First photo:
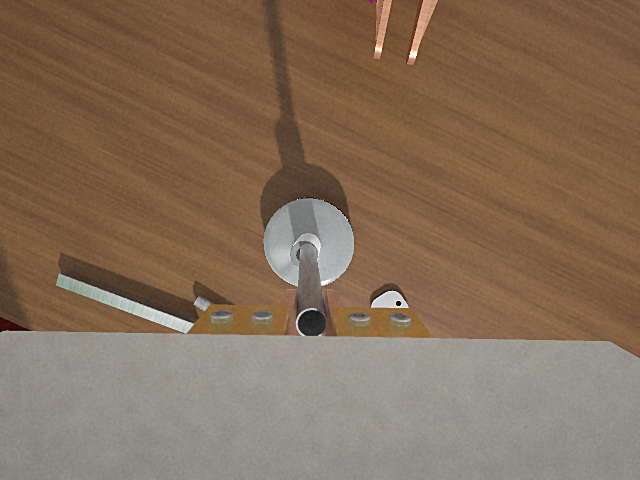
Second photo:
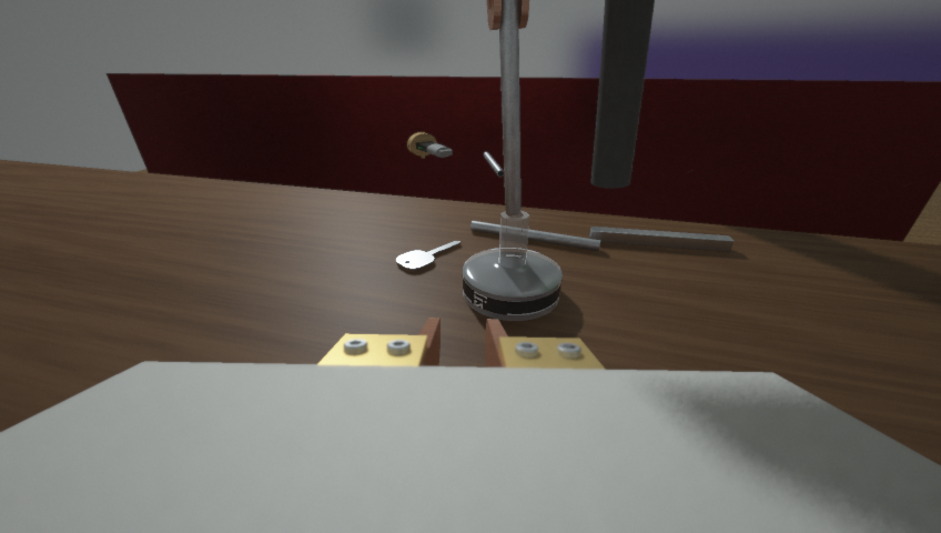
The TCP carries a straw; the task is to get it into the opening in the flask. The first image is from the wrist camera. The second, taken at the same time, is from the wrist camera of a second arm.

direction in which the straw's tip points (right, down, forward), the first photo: [-0.04, -0.15, 0.99]
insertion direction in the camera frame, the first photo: [0.04, -0.16, 0.99]
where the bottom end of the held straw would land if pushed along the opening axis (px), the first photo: (308, 250)
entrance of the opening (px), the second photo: (515, 214)
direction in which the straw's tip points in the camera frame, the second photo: [0.08, 0.86, 0.50]
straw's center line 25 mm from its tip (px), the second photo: (512, 168)
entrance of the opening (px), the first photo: (304, 254)
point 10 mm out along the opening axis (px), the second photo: (516, 197)
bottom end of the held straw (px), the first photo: (307, 250)
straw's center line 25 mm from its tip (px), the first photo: (308, 260)
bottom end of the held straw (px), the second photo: (513, 212)
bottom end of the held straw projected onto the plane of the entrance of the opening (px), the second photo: (513, 216)
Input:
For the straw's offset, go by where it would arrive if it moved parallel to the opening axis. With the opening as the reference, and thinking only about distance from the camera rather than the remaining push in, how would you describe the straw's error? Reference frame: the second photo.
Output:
Closer to the camera than the target
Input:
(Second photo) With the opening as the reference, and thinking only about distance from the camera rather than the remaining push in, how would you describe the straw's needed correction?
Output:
Further from the camera
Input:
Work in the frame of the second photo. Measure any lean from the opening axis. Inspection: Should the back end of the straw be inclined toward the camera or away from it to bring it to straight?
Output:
The back end should be inclined 2° away from the camera.
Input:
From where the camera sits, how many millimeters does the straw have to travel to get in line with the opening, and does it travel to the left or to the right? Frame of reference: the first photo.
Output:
2 mm, to the left
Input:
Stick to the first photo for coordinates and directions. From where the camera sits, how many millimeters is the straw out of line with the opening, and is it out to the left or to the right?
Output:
2 mm, to the right
